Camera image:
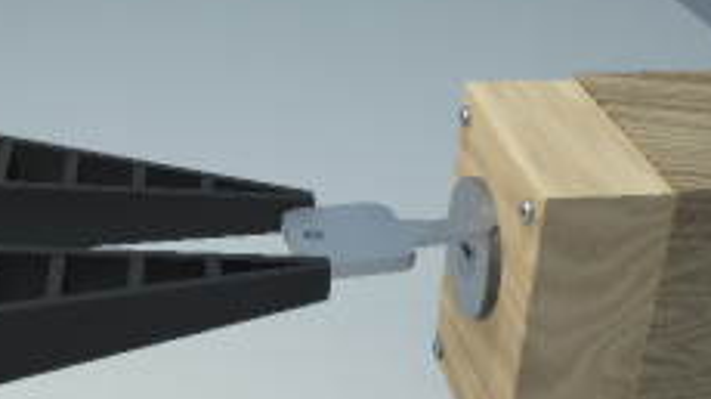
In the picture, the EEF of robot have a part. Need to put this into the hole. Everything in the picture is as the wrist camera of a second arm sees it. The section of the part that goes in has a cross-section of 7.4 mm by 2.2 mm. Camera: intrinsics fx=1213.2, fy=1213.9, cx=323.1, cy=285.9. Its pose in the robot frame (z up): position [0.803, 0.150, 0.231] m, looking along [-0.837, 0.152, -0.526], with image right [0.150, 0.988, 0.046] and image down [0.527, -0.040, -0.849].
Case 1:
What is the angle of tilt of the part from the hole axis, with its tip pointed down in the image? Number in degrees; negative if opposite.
-3
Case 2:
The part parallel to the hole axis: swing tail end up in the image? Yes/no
Yes
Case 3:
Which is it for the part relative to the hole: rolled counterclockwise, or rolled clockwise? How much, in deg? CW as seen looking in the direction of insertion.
Hard to tell from this view: probably between 6° clockwise and 32° counterclockwise. I'd look again from closer, or from another side.
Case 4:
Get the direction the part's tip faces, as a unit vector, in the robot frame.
[-0.13, 0.99, -0.01]
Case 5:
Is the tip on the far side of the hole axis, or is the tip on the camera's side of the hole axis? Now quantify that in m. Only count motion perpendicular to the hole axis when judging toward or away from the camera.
Hard to tell from this view: somewhere between 0.029 m to the camera's side and 0.019 m to the camera's side. A closer look or another angle would help.
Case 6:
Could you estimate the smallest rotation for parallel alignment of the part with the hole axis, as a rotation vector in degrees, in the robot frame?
[0, 0, -6]
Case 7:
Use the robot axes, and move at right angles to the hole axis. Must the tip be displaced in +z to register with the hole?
No
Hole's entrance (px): (466, 248)
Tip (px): (495, 224)
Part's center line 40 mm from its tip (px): (293, 244)
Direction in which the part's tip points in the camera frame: [0.96, -0.10, 0.26]
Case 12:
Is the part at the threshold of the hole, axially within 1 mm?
Yes
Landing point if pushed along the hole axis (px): (496, 224)
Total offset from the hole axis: 0.022 m
